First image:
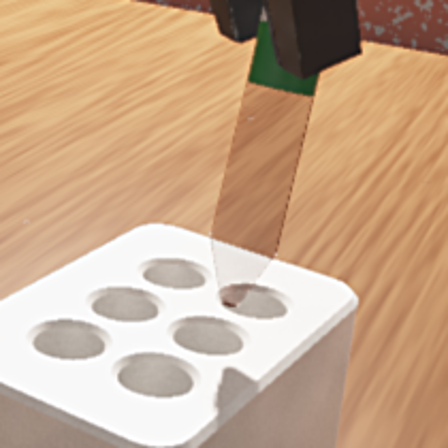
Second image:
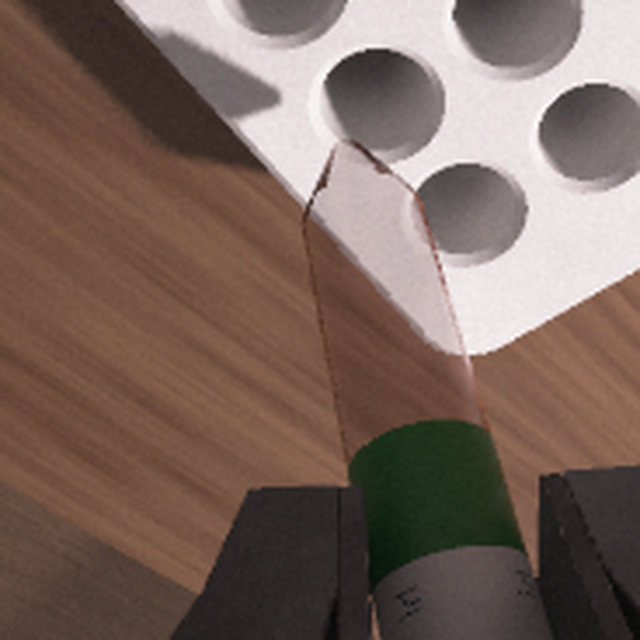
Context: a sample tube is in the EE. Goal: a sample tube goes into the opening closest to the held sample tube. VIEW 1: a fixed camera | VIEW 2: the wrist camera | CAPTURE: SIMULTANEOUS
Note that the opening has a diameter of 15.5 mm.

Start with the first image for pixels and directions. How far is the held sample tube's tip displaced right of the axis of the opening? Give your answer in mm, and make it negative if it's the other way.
3.5

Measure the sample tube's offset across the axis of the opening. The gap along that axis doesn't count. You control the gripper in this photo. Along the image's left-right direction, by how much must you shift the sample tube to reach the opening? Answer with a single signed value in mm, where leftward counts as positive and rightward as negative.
+3.5 mm

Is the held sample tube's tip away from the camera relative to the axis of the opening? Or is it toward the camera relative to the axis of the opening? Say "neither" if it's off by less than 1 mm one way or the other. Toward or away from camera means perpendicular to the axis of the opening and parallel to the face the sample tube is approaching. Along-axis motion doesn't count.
Toward

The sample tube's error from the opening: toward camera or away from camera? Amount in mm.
Toward camera, 3.0 mm.

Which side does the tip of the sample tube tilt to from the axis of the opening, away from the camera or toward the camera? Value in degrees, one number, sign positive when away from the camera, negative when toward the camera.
-13

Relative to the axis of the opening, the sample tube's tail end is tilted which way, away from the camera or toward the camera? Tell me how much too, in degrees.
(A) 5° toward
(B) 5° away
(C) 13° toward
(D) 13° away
D

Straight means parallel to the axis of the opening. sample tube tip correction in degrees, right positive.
7

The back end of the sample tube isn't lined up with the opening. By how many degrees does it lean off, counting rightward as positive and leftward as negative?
+7°
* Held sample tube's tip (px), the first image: (228, 304)
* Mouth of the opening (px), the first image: (208, 335)
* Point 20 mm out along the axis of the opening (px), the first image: (218, 249)
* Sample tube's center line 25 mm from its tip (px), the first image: (256, 189)
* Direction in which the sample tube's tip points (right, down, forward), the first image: [-0.22, 0.97, 0.09]
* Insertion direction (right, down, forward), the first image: [-0.07, 0.95, 0.30]
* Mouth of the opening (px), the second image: (377, 105)
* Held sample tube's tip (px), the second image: (345, 149)
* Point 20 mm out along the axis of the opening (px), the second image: (383, 179)
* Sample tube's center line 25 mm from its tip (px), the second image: (381, 296)
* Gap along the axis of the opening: 9.2 mm
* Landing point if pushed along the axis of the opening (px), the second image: (345, 117)
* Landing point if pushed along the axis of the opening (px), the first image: (224, 343)

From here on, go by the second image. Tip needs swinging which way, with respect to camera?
Away from the camera.

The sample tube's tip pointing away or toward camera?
toward
